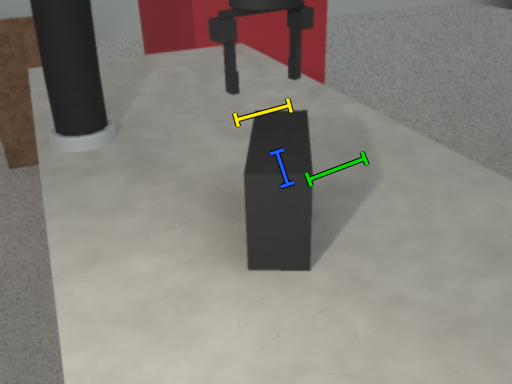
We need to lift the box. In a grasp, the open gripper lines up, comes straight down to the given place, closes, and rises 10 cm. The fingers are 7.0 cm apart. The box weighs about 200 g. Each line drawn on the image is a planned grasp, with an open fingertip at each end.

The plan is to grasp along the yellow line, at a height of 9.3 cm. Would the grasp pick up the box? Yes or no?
No
